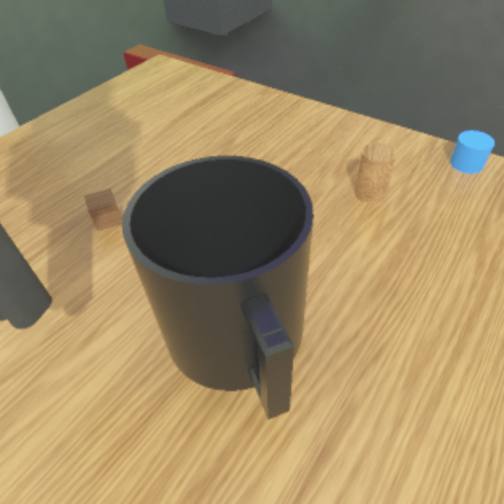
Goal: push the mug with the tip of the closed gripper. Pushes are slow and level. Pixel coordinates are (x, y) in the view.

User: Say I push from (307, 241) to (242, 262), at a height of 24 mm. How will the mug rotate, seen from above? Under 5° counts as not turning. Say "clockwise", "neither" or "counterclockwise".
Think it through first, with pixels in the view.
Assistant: In the view, it goes mostly left.
The center of mass is at (232, 294). Projected to the push's height, it's at (235, 311).
The push's line passes above the center of mass.
Pushing left, above the center of mass, turns it counterclockwise.
Answer: counterclockwise
